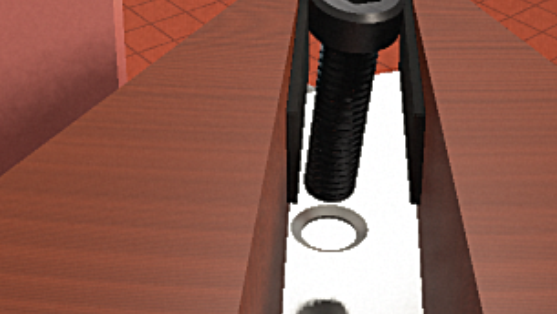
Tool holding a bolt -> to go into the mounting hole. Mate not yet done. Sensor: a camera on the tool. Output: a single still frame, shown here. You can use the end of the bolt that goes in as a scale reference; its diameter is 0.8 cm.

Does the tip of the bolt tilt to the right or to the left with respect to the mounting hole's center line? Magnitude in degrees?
left, 4°
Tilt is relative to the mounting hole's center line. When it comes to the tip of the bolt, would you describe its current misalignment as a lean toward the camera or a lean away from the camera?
Away
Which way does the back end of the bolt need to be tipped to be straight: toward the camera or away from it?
The back end needs to be tipped away from the camera.
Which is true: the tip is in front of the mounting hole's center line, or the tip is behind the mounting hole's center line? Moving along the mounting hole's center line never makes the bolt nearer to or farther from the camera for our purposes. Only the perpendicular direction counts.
in front
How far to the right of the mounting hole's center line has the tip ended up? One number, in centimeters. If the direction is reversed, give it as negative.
-0.03
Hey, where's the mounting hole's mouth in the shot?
[329, 227]
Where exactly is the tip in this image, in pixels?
[329, 185]
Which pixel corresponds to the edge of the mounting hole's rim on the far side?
[330, 211]
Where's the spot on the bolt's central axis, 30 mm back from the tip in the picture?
[353, 22]
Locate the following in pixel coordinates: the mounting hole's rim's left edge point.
[301, 226]
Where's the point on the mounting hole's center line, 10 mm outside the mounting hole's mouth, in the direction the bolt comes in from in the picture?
[331, 176]
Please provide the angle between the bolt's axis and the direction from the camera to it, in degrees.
46°
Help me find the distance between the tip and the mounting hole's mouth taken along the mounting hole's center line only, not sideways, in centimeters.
1.04 cm
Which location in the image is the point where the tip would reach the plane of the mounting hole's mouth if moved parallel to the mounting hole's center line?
[327, 239]
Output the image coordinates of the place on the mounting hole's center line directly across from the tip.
[331, 174]
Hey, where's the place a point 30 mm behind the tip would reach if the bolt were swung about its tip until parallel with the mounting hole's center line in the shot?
[336, 5]
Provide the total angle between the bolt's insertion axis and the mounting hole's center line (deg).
9°
